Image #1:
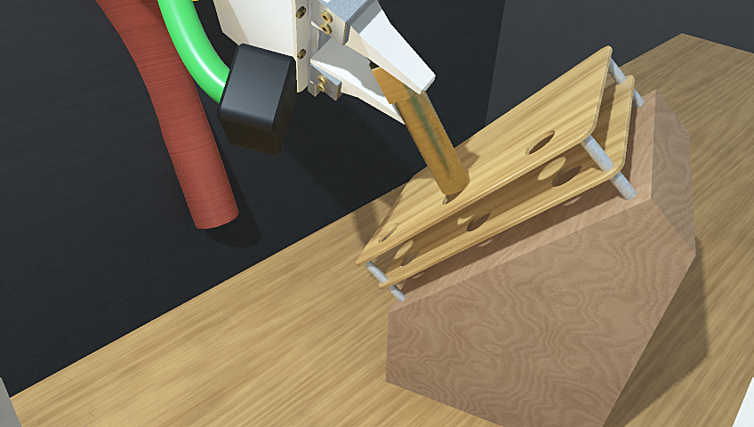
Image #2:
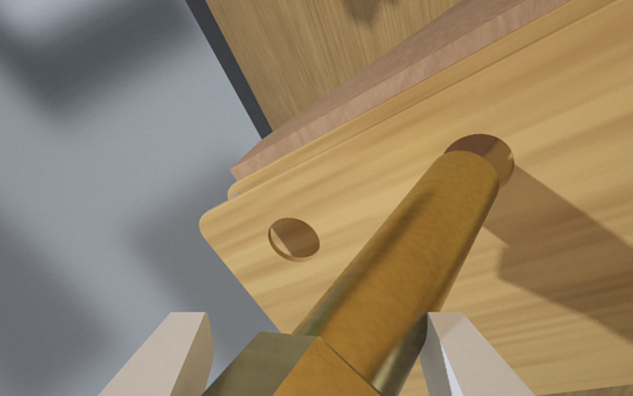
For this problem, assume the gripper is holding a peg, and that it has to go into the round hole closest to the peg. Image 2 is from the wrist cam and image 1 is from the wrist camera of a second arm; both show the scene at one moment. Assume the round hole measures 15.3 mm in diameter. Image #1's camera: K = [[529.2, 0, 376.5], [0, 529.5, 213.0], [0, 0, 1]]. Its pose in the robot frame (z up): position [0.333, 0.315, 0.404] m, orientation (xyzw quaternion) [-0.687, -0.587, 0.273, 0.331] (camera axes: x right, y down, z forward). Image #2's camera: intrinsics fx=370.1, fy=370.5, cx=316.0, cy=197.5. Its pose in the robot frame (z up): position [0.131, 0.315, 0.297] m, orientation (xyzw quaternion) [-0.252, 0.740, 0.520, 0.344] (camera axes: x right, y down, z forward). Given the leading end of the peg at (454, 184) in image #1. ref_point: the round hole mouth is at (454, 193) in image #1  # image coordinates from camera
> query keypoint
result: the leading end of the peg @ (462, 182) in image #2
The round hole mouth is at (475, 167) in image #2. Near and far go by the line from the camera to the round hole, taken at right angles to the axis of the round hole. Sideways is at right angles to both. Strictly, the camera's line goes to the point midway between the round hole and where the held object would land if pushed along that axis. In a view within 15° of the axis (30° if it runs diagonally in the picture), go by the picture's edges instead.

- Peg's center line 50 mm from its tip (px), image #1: (410, 98)
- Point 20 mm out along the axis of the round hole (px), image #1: (427, 163)
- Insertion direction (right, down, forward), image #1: [0.68, 0.71, 0.20]
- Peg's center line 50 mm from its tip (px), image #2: (343, 364)
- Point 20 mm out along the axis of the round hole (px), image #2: (488, 214)
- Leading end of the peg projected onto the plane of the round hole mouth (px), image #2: (460, 175)
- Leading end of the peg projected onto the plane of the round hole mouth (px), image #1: (459, 189)

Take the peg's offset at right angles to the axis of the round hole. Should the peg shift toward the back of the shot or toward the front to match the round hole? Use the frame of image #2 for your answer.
Toward the front

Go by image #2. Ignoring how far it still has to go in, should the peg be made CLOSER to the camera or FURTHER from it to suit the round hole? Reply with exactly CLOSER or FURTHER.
CLOSER

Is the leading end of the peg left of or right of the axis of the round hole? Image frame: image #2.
Left

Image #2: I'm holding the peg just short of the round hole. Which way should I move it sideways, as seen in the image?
Right.

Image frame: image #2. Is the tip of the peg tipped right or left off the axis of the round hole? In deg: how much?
Right, 21 degrees

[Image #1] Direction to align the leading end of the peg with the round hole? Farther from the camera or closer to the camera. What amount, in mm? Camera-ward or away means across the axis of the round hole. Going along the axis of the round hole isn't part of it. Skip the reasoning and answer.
Farther, 2 mm
